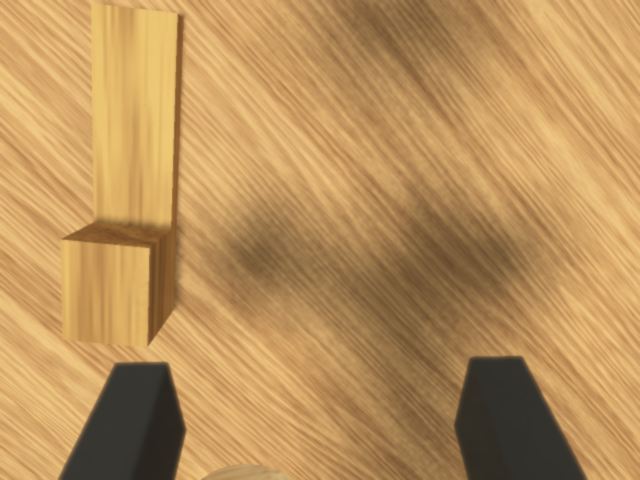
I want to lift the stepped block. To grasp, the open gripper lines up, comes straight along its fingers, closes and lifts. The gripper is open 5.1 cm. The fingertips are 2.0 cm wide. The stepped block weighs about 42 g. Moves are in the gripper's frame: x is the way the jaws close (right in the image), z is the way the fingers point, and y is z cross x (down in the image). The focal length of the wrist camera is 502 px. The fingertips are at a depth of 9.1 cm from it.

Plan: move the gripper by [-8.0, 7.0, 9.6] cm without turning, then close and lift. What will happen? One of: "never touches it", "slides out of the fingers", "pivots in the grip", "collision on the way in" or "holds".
holds
